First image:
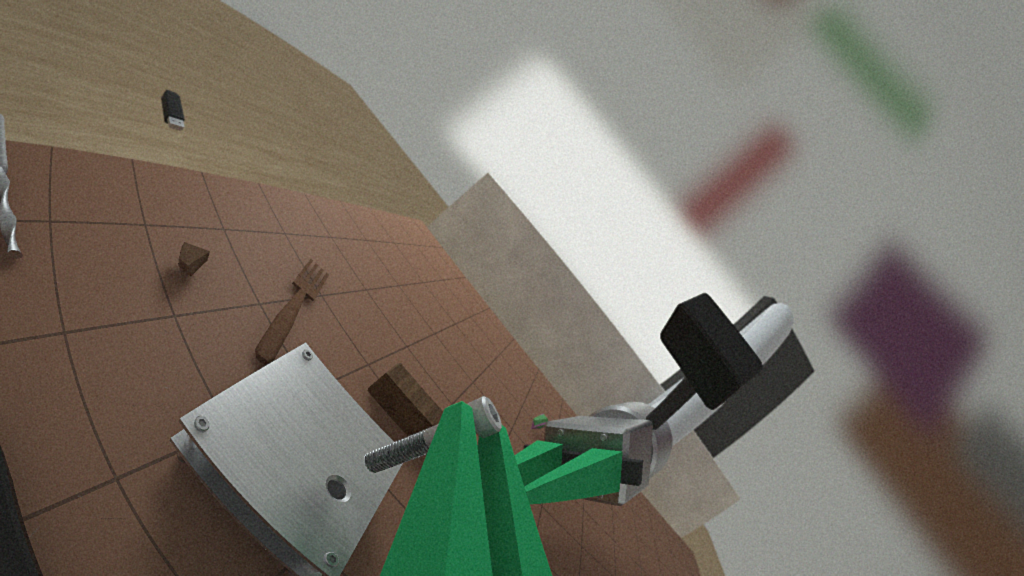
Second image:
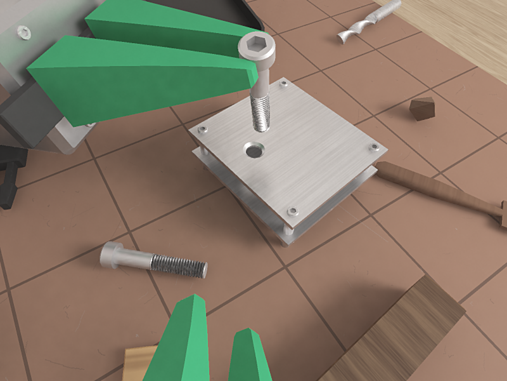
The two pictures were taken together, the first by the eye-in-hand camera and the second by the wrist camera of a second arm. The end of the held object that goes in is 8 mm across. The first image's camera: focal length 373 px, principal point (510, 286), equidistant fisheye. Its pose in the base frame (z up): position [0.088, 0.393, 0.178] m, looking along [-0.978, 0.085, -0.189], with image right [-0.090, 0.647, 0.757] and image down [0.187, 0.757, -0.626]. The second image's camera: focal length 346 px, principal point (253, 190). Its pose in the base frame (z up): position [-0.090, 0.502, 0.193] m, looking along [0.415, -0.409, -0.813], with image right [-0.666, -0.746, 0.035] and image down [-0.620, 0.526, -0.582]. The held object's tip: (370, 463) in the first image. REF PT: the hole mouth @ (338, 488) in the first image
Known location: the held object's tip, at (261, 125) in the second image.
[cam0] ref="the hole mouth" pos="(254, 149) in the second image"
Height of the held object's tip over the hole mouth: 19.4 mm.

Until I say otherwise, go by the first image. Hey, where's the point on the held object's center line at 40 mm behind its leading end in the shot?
(467, 424)

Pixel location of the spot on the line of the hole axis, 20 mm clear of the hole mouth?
(367, 469)

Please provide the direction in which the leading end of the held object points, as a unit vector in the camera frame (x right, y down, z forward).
[-0.89, 0.46, 0.05]

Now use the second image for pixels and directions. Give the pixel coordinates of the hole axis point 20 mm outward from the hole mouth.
(255, 120)

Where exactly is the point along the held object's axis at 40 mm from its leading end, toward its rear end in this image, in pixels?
(257, 64)

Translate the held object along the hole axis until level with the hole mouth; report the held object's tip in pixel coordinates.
(259, 153)

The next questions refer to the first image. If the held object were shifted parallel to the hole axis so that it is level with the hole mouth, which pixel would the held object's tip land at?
(342, 481)

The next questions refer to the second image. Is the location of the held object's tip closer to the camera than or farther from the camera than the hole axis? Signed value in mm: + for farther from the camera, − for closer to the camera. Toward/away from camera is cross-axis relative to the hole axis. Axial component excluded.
-3

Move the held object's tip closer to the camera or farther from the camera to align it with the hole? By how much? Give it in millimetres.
Farther, 3 mm

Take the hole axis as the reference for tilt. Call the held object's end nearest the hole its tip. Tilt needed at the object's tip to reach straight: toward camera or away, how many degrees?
Toward, 14°

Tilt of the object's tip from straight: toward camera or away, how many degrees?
Away, 14°

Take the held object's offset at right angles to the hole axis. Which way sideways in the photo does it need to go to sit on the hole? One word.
left

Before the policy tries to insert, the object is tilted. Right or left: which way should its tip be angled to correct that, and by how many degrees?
Left, 4 degrees
